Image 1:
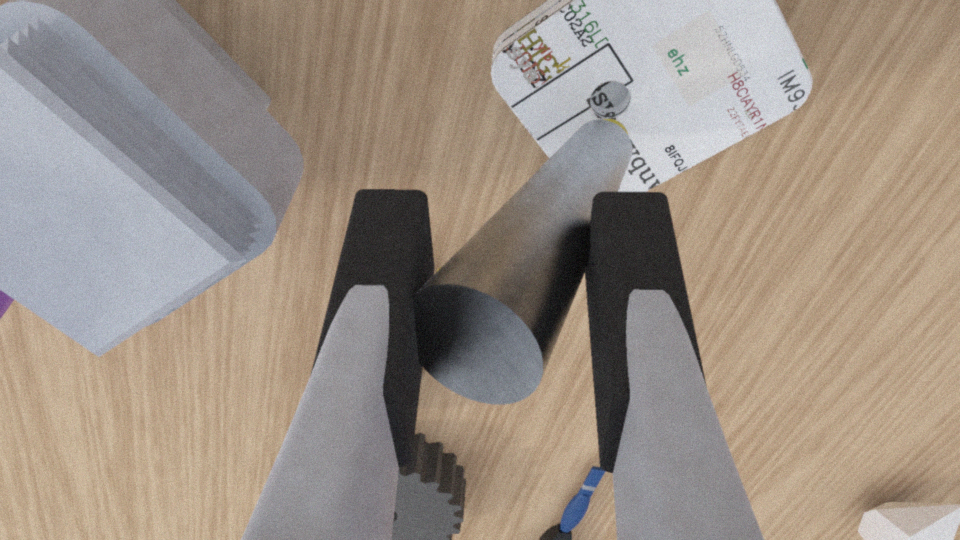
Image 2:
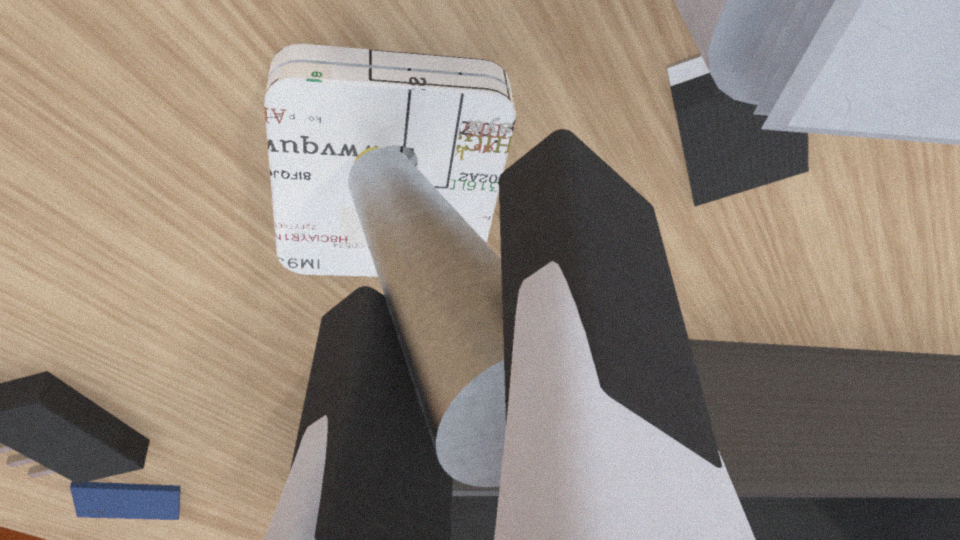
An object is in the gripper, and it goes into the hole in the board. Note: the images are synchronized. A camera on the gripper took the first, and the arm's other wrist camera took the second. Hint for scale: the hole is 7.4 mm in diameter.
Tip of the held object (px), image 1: (610, 135)
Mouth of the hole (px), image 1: (610, 100)
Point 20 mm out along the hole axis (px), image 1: (622, 156)
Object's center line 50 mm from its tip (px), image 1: (506, 293)
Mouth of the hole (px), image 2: (396, 163)
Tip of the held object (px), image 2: (373, 165)
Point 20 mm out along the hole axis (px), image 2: (398, 248)
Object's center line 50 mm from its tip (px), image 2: (483, 351)
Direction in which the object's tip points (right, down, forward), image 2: [-0.36, -0.53, 0.76]
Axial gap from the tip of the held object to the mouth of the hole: 0.4 cm
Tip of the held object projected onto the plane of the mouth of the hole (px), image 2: (373, 149)
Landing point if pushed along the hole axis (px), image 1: (608, 125)
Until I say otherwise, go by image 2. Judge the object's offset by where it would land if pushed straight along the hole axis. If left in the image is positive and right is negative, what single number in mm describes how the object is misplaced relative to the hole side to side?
+4 mm
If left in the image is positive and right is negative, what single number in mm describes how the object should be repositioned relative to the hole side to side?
-4 mm
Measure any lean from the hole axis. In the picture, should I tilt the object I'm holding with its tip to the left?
No
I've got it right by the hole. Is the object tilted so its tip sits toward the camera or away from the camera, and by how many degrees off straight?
Tip away from the camera, 16°
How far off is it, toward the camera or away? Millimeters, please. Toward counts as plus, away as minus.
+3 mm
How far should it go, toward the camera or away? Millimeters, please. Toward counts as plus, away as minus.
-3 mm
